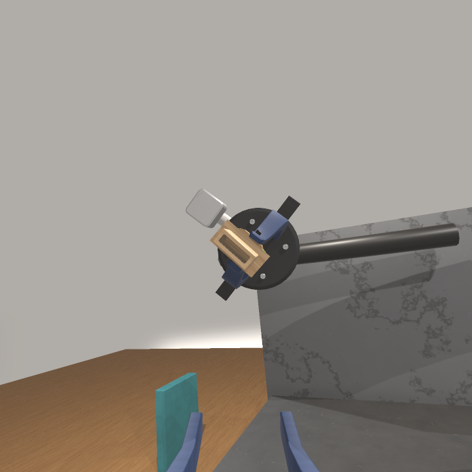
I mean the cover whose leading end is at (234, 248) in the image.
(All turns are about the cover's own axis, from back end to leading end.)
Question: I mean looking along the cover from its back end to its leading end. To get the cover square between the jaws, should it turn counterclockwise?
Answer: no
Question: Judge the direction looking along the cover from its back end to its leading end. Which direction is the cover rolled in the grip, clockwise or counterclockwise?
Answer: counterclockwise
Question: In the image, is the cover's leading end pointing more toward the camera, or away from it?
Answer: toward
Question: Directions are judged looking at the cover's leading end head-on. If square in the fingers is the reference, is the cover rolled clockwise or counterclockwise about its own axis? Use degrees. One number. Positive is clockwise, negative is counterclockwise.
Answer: 4
